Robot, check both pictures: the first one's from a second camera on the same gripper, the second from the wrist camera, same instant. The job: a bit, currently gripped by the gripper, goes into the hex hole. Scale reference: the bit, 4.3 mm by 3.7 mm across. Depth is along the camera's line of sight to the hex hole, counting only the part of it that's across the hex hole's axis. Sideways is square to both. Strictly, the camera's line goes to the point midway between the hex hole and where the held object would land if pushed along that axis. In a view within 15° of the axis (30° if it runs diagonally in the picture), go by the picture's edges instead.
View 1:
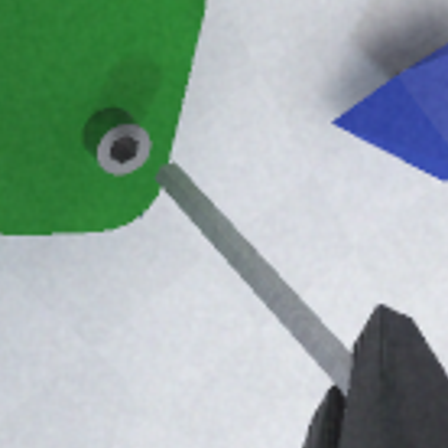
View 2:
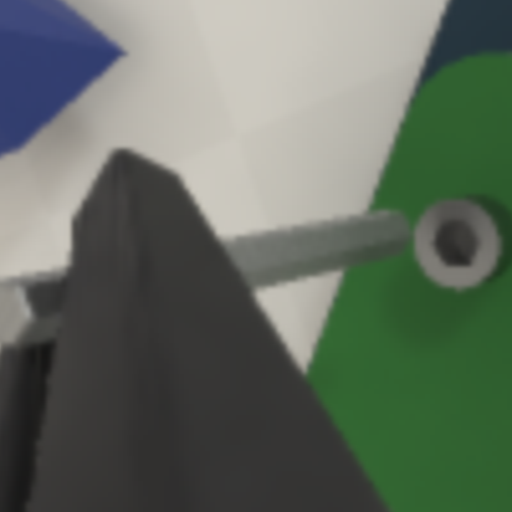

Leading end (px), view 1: [168, 174]
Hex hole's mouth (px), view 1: [124, 149]
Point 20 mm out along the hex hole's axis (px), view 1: [189, 224]
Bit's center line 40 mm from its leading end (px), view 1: [323, 346]
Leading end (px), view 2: [392, 232]
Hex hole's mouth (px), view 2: [455, 243]
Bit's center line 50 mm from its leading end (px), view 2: [68, 300]
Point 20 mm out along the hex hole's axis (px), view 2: [362, 266]
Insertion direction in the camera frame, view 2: [0.52, -0.04, 0.85]
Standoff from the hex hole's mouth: 6.7 mm
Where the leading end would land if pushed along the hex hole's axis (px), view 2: [422, 226]
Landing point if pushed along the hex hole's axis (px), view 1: [146, 150]
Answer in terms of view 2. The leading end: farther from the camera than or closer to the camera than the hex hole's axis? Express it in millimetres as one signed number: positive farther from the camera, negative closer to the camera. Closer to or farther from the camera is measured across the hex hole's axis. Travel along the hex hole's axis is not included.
2.8
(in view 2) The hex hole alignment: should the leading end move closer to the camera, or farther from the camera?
Closer
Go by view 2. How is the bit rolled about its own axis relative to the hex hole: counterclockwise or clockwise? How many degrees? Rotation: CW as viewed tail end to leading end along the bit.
Clockwise, 12.0 degrees
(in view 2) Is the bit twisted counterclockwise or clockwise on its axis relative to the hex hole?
Clockwise
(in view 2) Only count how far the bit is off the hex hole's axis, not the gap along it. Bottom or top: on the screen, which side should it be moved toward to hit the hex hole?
bottom
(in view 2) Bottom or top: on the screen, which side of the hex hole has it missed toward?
top
